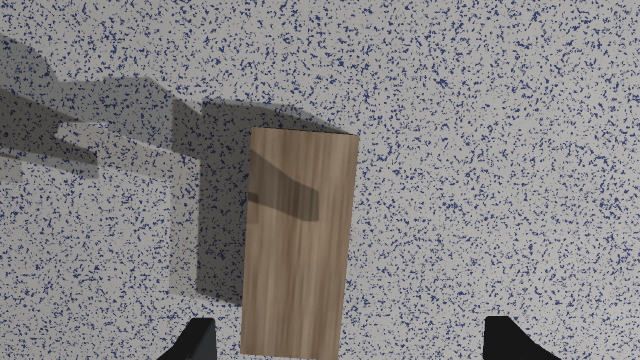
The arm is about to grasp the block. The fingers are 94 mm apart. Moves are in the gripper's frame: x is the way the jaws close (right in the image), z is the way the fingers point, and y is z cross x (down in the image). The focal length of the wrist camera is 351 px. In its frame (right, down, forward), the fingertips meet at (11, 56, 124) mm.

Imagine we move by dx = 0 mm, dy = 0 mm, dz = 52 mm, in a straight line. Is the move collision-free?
Yes.
